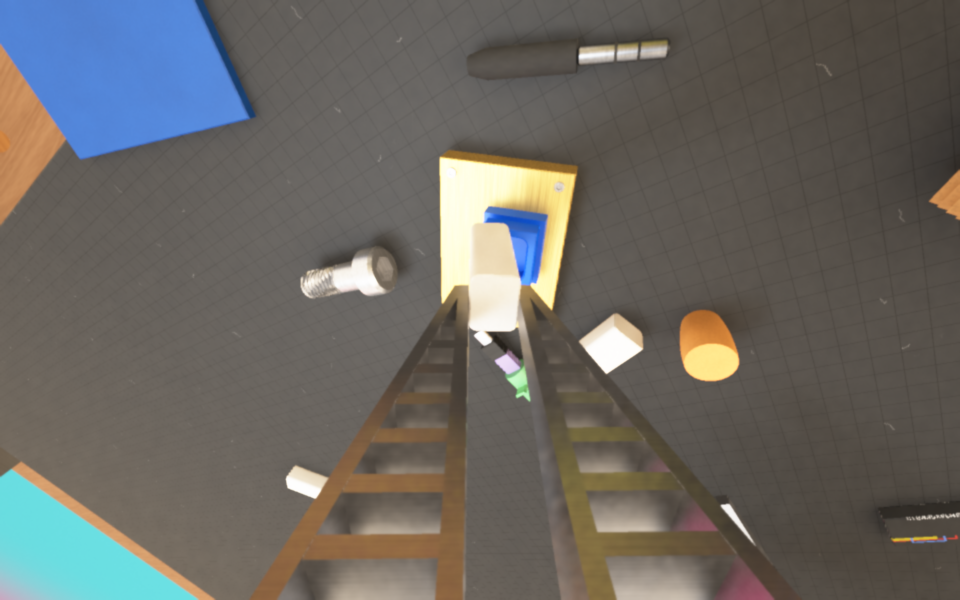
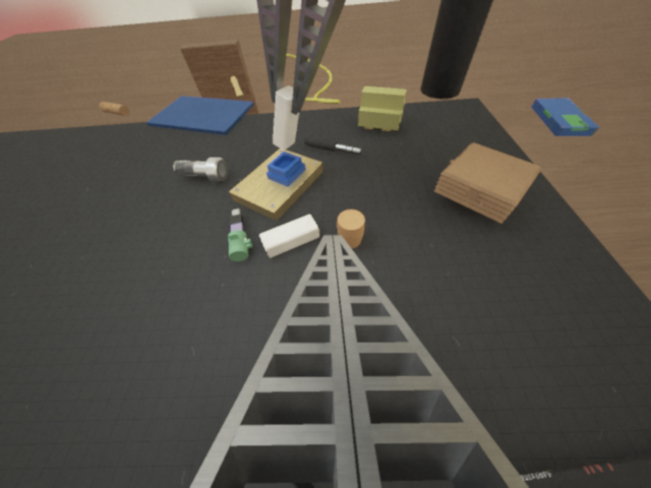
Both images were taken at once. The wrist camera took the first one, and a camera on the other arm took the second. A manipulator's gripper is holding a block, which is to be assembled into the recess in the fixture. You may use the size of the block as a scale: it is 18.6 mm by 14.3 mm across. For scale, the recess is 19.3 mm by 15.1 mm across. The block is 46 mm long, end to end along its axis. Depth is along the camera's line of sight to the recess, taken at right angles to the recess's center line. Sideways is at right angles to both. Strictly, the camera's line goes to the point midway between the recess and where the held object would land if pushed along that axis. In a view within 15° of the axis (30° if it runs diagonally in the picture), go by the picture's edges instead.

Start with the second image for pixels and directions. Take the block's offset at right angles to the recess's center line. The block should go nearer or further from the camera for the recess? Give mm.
Nearer, 11.4 mm.
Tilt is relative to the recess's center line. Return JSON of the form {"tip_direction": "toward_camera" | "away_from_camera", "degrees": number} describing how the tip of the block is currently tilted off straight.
{"tip_direction": "away_from_camera", "degrees": 7}
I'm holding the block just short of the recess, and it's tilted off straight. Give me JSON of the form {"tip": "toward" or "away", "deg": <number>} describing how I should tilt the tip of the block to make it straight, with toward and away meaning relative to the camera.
{"tip": "toward", "deg": 7}
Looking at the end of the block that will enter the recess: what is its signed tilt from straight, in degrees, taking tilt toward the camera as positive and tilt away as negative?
-7°
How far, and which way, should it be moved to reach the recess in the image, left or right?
3.6 mm left
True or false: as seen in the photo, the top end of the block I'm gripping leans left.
False
